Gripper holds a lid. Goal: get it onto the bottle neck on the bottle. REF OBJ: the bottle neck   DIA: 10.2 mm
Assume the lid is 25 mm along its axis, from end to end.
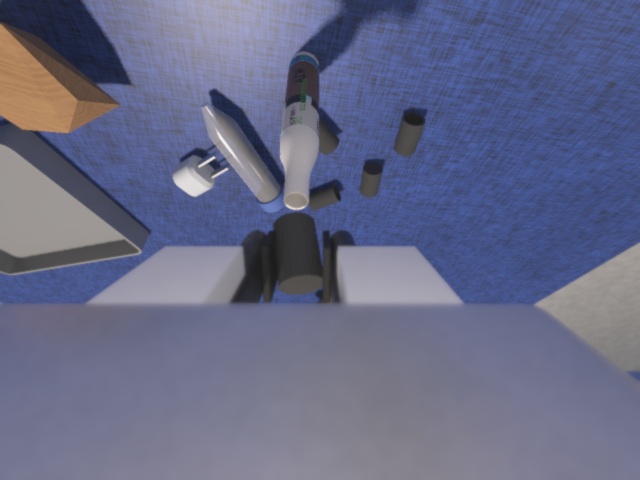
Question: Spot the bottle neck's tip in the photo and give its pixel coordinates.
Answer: [296, 201]

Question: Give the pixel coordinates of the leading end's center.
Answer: [294, 224]

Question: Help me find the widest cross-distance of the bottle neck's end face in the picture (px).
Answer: 26 px

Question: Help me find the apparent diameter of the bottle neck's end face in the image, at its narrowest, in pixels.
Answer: 17 px

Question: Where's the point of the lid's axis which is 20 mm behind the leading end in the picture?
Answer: [300, 273]

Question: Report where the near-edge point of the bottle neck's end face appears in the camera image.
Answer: [296, 192]

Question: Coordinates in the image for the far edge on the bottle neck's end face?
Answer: [295, 209]

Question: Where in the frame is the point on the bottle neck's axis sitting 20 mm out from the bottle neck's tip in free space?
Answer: [293, 242]

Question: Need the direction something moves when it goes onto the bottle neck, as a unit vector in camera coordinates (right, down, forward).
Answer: [0.00, -0.81, 0.59]

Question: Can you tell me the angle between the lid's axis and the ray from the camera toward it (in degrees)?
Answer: 55°

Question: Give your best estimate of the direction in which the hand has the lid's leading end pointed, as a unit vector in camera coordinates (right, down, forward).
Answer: [-0.15, -0.84, 0.52]

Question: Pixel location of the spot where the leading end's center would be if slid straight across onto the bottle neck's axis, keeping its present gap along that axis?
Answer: [294, 226]

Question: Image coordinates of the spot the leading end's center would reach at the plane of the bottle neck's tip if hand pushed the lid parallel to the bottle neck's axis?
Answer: [295, 199]

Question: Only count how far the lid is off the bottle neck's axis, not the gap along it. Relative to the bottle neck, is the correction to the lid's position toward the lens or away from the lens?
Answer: Away from the lens

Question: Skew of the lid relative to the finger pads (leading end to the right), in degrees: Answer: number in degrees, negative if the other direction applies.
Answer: -8

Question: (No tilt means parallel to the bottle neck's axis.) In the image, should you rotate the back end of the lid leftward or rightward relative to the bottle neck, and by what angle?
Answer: Leftward, 9°

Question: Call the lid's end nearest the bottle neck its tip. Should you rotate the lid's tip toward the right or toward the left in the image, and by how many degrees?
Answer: Toward the right, 9°

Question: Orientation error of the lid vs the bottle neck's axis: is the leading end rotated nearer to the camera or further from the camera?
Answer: nearer
